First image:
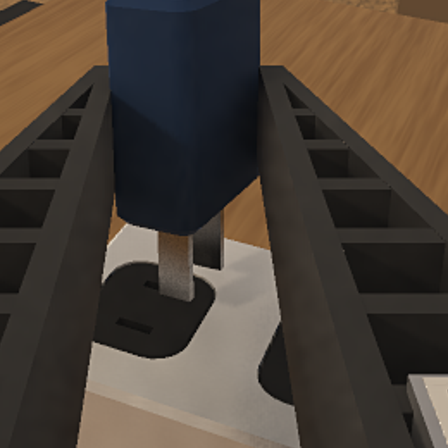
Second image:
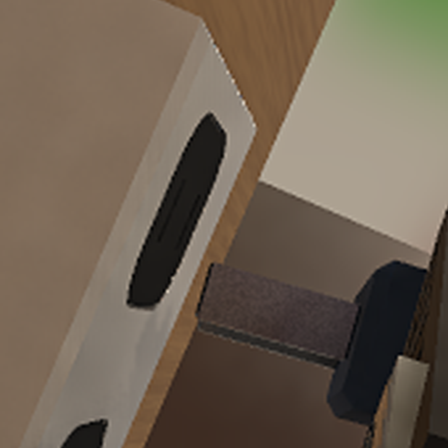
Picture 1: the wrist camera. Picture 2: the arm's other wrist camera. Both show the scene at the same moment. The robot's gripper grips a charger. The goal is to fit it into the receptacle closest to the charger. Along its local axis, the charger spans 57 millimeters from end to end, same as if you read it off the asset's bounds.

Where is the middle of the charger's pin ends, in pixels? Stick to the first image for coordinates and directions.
(192, 281)
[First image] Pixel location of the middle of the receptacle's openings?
(148, 306)
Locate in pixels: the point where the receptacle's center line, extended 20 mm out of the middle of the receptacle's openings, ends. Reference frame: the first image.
(152, 216)
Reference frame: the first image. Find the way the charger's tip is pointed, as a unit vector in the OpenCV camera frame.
[0.02, 0.94, 0.35]
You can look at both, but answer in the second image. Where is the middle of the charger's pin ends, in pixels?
(203, 297)
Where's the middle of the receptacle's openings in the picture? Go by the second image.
(180, 216)
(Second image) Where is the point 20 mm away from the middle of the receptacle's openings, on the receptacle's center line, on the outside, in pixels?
(350, 289)
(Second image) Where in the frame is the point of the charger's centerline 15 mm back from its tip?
(332, 334)
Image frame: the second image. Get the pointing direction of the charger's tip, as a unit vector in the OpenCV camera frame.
[-0.95, -0.28, -0.15]
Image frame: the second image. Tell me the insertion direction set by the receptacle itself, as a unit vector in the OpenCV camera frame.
[-0.92, -0.39, -0.08]
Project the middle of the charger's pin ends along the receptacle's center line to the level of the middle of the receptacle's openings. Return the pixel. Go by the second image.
(160, 279)
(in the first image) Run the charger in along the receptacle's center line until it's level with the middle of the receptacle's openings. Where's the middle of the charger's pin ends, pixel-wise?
(190, 303)
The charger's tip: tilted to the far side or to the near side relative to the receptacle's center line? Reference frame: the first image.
near side
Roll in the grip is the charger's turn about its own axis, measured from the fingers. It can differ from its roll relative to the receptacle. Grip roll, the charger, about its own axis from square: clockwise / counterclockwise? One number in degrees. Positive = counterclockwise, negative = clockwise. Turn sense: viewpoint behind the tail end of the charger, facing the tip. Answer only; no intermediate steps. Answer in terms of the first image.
-28
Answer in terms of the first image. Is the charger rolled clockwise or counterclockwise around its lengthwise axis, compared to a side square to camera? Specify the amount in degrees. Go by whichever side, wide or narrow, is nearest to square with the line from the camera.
28° clockwise
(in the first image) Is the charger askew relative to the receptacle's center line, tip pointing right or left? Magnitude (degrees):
5° right
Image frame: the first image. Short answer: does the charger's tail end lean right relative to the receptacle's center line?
no
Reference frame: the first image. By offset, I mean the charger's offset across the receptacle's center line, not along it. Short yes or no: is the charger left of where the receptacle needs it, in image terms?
No
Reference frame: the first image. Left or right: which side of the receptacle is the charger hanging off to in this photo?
right
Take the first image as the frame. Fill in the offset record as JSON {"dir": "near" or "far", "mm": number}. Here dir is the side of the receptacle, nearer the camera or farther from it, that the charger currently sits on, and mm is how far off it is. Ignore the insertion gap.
{"dir": "far", "mm": 2}
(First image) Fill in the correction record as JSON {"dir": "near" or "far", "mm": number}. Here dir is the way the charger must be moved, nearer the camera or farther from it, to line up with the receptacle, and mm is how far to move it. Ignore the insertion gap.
{"dir": "near", "mm": 2}
